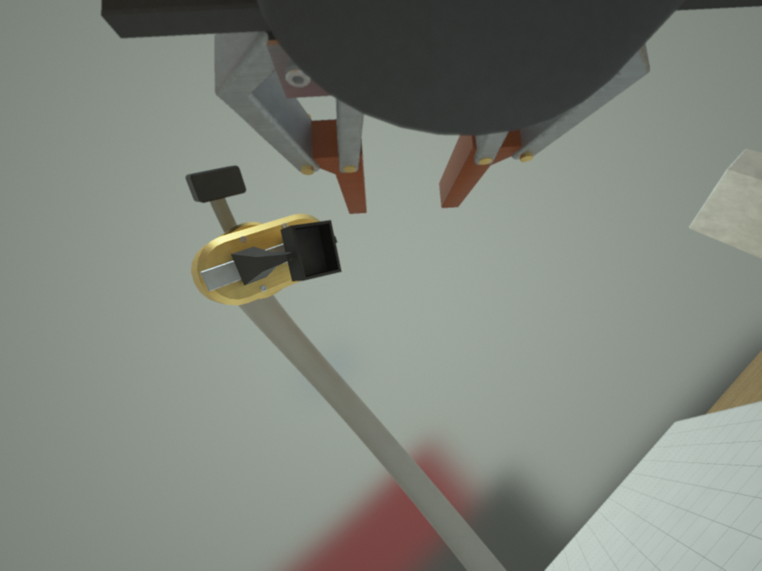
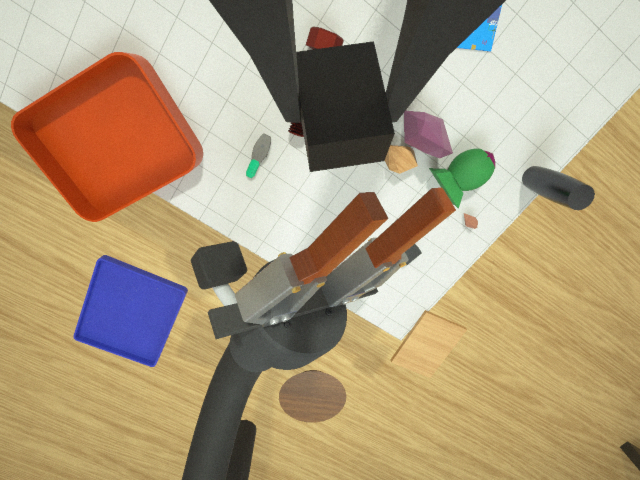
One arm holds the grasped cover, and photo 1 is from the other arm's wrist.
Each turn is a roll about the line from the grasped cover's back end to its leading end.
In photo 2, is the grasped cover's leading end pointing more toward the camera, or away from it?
away

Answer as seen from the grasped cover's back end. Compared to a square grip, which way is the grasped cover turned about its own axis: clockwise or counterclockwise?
counterclockwise
